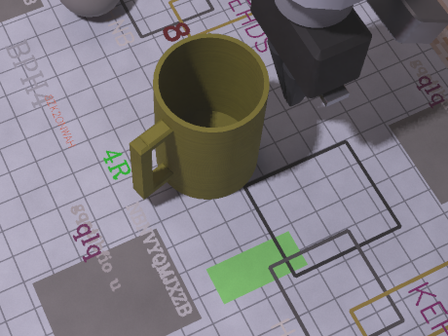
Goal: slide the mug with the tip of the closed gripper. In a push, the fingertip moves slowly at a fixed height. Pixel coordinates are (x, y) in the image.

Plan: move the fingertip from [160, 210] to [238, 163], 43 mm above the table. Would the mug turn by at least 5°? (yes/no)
yes

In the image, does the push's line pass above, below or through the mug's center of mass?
Below it

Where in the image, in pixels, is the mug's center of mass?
[202, 129]

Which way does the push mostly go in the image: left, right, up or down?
right
